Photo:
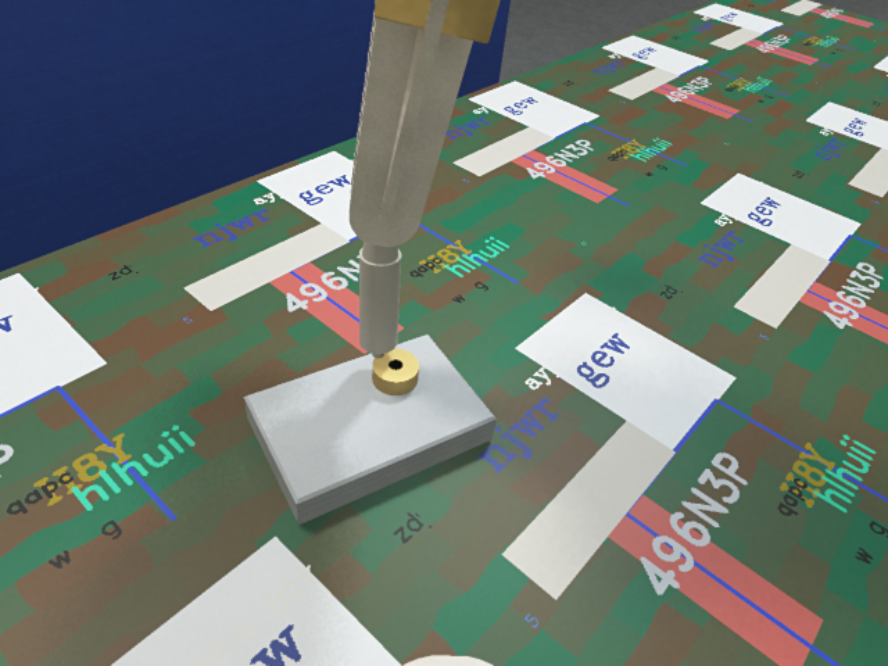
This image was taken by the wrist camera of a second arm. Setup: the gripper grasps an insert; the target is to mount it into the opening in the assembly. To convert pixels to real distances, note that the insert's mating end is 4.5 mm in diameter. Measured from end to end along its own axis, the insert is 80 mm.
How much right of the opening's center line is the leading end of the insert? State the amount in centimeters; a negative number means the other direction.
-0.63

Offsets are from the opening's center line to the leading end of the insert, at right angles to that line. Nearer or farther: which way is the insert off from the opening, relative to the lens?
Farther

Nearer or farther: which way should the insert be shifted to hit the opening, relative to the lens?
Nearer

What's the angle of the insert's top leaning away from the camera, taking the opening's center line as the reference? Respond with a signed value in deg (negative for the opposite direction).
2.8

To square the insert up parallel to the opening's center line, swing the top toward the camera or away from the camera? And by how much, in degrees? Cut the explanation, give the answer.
2.8 degrees toward

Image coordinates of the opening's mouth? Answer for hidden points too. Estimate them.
(395, 364)

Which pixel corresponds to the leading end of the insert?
(378, 354)

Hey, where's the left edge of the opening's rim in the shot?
(388, 364)

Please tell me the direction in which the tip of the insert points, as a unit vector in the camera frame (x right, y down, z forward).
[-0.08, 0.77, 0.64]

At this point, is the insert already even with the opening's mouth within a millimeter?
yes

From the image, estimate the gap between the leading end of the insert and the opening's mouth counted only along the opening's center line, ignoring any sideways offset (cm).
0.03

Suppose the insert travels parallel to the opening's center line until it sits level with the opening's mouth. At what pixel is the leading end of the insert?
(378, 354)

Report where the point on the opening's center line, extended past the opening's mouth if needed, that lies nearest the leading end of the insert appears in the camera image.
(395, 364)

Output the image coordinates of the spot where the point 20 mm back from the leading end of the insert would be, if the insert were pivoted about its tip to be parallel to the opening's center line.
(379, 311)
